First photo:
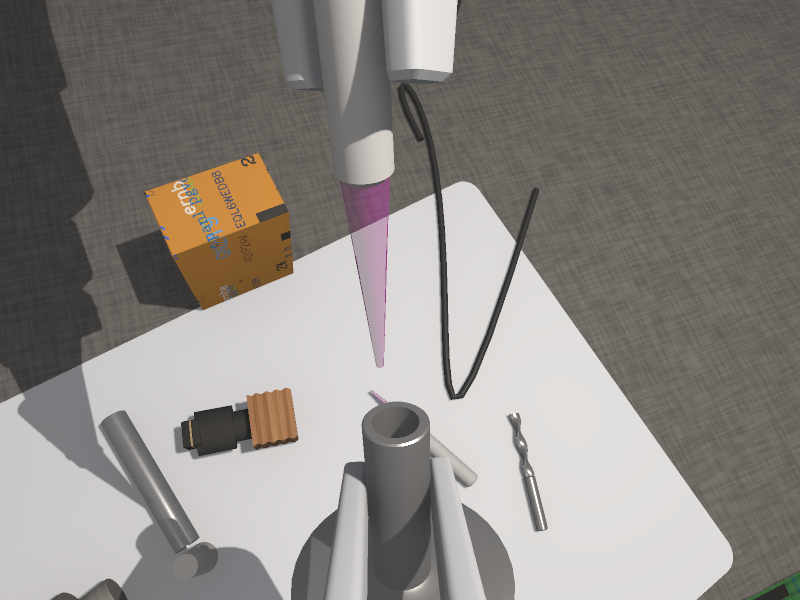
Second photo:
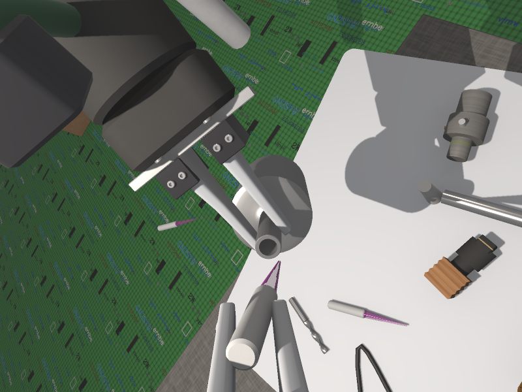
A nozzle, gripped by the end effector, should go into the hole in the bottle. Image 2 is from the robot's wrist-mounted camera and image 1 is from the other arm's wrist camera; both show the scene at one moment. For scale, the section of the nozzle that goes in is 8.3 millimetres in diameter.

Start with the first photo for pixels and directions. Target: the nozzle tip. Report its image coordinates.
[380, 365]
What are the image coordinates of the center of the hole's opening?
[395, 421]
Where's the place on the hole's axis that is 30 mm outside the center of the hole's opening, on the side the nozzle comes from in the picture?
[390, 298]
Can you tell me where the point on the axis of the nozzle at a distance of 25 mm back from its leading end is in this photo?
[372, 272]
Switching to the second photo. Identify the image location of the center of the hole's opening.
[268, 247]
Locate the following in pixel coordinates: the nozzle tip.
[279, 262]
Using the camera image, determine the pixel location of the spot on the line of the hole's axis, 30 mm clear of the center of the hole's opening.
[265, 274]
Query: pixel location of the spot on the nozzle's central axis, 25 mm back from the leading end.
[272, 278]
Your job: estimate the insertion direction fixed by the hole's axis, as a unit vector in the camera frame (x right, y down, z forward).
[0.06, -0.30, 0.95]
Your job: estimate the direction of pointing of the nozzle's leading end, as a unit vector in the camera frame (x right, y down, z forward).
[0.17, -0.13, 0.98]
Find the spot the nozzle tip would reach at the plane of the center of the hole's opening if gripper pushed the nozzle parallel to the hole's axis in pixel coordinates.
[279, 253]
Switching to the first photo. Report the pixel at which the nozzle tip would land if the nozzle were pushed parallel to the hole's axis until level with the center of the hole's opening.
[382, 402]
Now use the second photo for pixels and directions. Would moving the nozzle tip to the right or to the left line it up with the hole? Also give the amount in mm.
6.4 mm left
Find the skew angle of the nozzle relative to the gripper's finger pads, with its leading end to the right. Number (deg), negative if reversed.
12
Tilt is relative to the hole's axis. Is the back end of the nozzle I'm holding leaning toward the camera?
Yes.
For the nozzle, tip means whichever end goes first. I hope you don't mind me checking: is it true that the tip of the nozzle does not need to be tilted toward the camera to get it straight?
No
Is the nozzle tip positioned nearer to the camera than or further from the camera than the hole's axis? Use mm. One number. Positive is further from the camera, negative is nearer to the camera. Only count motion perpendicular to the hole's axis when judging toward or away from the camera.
3.3
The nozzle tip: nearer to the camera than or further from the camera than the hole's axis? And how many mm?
3.3 mm further
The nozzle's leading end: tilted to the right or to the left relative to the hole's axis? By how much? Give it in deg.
7° right
